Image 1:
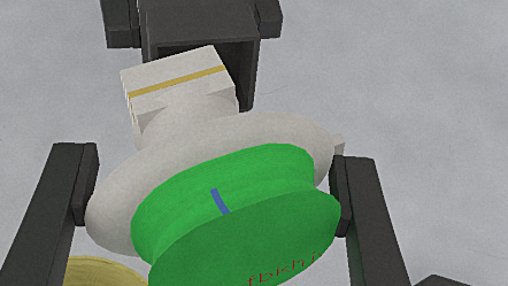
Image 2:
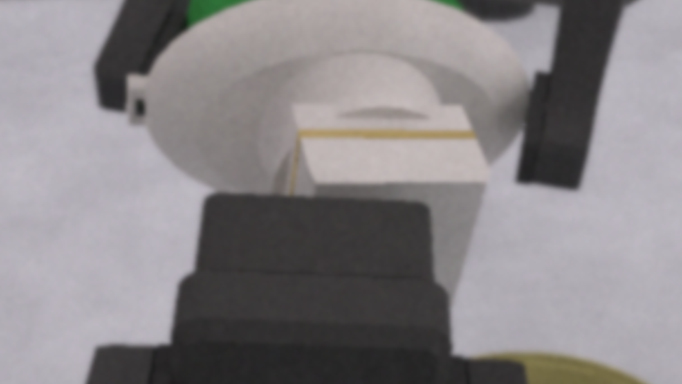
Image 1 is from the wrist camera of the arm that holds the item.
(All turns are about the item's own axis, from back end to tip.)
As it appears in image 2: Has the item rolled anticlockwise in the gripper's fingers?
no
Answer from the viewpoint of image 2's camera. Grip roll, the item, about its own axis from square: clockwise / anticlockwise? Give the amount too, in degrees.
5° clockwise
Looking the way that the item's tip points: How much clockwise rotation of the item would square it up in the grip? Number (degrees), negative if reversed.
5
